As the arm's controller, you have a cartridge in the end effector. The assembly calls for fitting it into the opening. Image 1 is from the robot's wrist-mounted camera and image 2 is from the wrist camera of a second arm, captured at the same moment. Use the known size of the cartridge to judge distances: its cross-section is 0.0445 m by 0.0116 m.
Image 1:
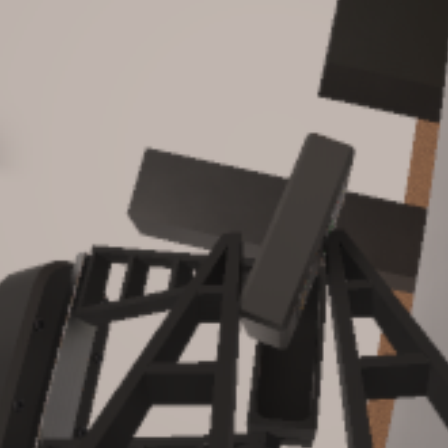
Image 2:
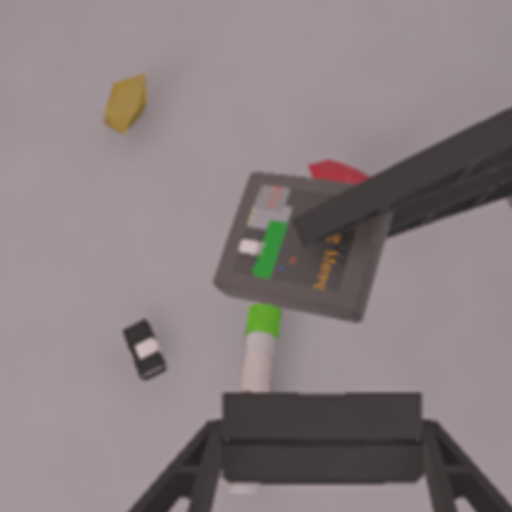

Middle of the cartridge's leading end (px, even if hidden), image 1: [296, 266]
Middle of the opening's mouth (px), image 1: [290, 340]
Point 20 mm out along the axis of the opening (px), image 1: [293, 312]
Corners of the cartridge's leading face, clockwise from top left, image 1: [308, 191], [339, 202], [283, 345], [250, 332]
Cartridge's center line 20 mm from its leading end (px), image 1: [296, 247]
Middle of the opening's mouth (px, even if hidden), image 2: [322, 396]
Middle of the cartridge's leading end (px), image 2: [284, 304]
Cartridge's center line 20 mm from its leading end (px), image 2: [304, 240]
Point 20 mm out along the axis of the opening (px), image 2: [322, 325]
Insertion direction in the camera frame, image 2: [0.00, 0.99, -0.14]
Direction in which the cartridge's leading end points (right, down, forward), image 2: [-0.28, 0.95, -0.12]
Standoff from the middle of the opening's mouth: 0.0261 m
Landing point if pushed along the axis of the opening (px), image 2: [283, 396]
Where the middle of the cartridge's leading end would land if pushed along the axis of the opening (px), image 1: [291, 308]

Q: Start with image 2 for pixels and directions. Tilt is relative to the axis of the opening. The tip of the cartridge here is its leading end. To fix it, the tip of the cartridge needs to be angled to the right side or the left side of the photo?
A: It needs to be angled to the right side.

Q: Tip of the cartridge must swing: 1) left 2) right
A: 2

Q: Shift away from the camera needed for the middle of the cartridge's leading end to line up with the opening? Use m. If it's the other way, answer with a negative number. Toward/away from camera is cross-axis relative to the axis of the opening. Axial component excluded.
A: 0.0002

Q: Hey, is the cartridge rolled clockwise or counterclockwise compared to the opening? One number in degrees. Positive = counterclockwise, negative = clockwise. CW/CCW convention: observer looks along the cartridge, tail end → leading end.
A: -16

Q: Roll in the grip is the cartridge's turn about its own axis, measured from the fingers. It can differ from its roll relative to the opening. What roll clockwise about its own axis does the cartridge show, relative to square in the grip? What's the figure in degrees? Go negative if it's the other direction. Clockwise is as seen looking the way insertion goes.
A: 23

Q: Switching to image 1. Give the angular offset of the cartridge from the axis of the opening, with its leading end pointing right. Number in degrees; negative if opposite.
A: 1
